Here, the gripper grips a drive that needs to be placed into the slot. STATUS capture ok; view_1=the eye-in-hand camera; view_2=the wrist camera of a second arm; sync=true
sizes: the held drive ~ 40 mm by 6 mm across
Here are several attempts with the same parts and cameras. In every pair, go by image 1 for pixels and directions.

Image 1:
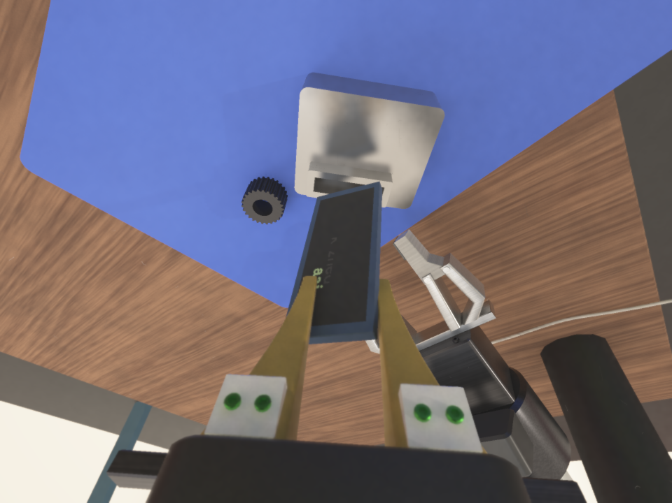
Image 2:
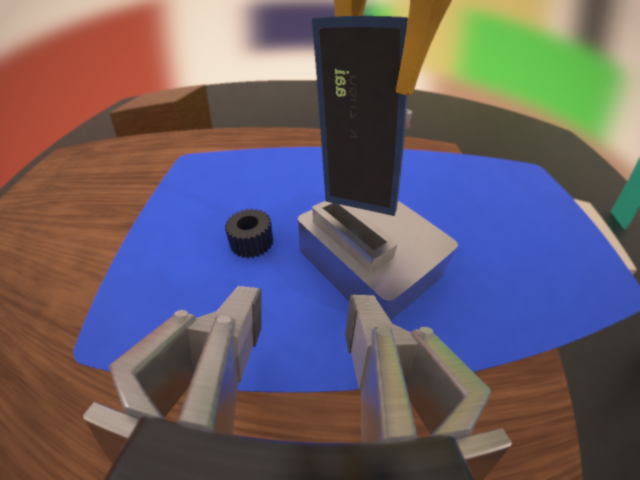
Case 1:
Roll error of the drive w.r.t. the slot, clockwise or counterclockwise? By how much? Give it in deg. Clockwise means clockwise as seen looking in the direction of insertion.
counterclockwise, 29.0°

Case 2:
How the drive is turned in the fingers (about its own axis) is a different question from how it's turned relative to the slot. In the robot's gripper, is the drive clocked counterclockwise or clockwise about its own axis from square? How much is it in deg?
counterclockwise, 21.2°

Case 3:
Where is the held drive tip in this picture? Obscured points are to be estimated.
[349, 192]

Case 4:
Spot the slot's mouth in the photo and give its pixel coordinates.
[348, 189]

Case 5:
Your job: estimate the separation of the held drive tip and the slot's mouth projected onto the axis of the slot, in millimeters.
11 mm

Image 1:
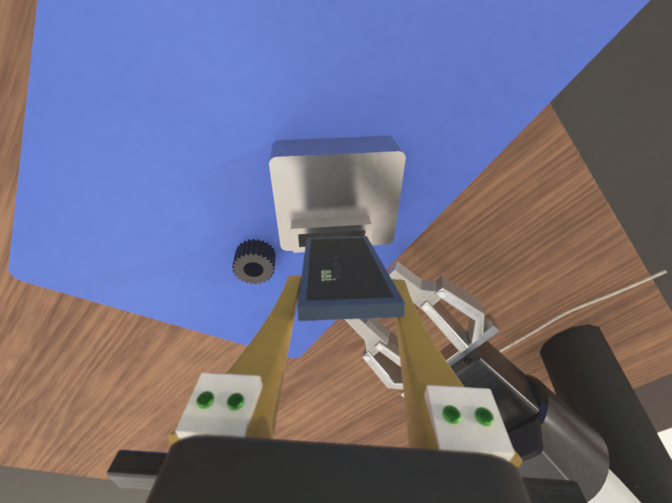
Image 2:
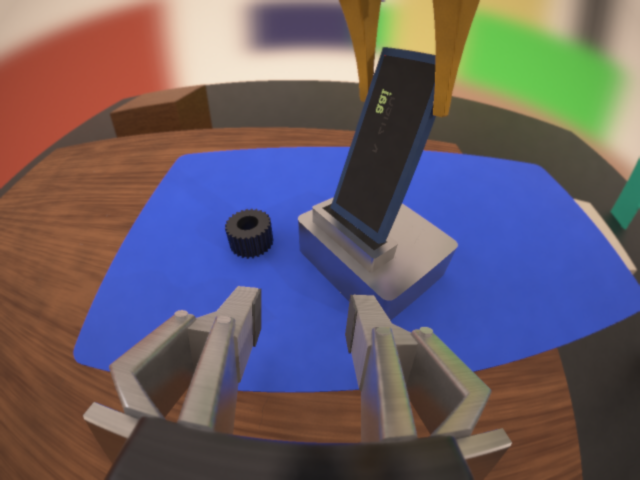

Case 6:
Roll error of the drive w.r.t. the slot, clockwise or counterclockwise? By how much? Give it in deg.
clockwise, 0.9°

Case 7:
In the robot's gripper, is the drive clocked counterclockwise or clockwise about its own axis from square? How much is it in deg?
counterclockwise, 2.2°

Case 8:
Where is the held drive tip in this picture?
[336, 241]

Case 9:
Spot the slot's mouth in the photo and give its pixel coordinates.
[332, 238]

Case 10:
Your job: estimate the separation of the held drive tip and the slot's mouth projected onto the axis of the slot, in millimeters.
2 mm

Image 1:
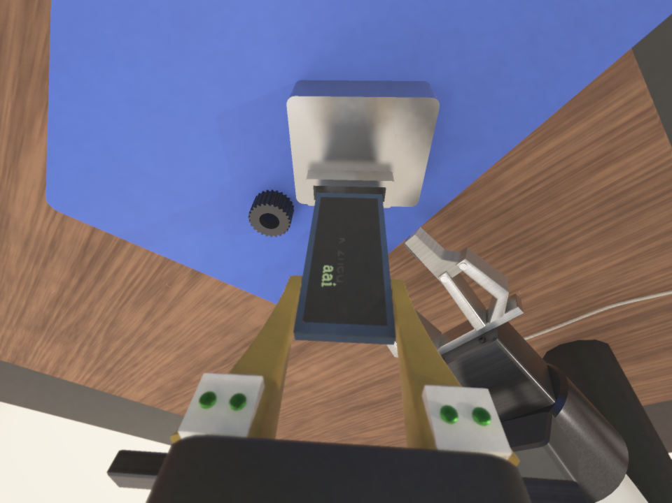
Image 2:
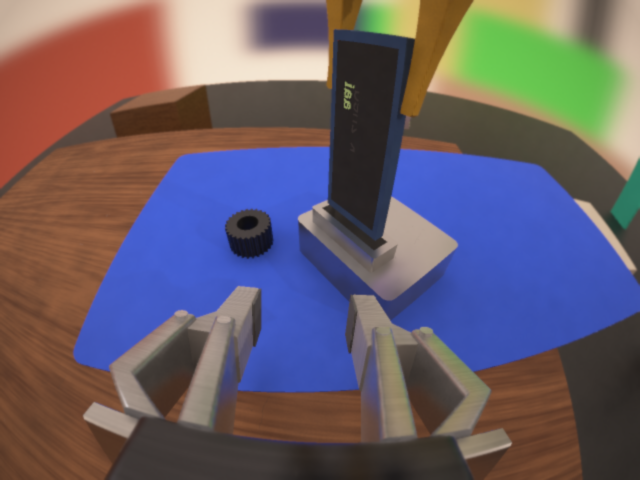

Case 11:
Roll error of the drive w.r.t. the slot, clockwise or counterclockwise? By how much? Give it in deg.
0.0°

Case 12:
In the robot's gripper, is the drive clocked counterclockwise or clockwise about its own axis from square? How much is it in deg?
0.0°

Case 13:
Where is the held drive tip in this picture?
[349, 197]

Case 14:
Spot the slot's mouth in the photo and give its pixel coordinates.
[349, 193]

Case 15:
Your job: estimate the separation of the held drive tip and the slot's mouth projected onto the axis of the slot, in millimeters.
4 mm

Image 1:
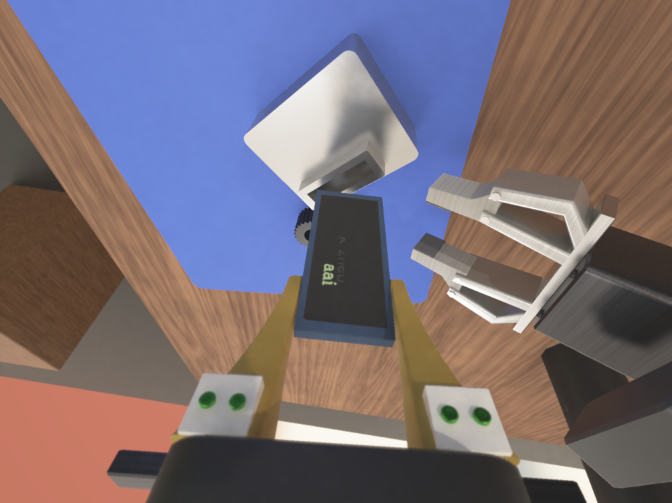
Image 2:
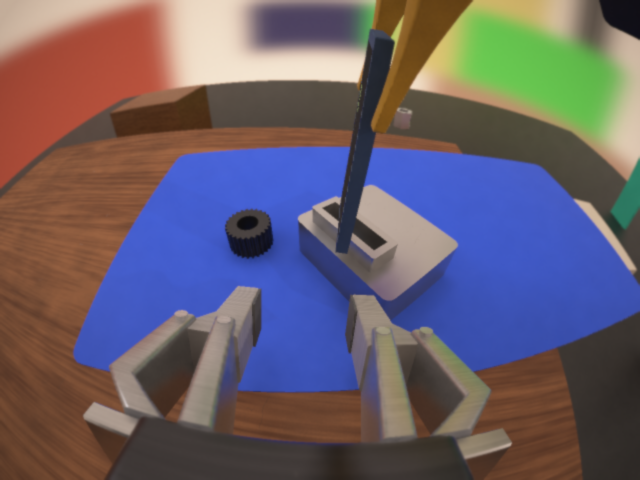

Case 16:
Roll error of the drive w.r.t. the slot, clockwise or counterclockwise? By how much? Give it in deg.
clockwise, 43.5°

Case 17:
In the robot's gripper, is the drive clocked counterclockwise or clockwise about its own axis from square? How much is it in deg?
clockwise, 6.0°

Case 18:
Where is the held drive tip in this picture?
[349, 197]

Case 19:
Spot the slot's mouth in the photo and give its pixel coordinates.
[339, 184]

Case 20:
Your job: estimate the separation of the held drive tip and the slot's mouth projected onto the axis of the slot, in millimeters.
4 mm

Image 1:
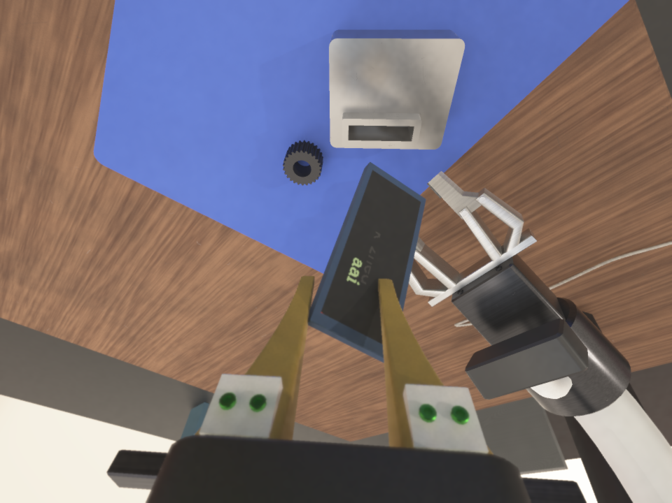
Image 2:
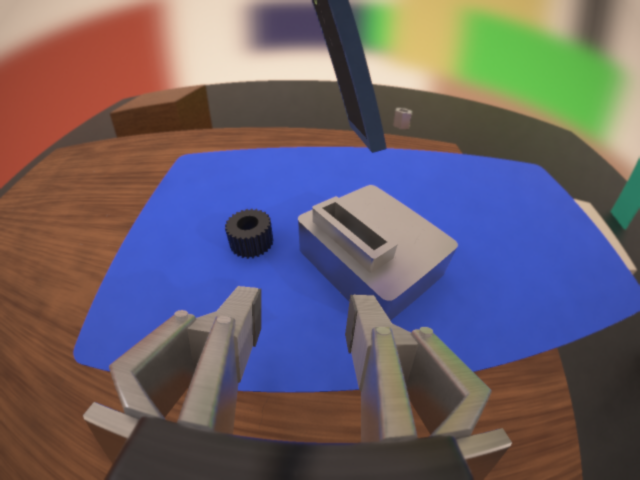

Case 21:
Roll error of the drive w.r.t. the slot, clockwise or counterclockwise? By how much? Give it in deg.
clockwise, 30.1°

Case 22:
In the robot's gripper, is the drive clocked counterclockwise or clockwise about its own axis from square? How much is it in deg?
clockwise, 28.6°

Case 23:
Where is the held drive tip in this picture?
[395, 183]

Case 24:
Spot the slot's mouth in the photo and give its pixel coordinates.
[380, 133]

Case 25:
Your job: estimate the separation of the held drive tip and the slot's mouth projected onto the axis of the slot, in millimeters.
57 mm
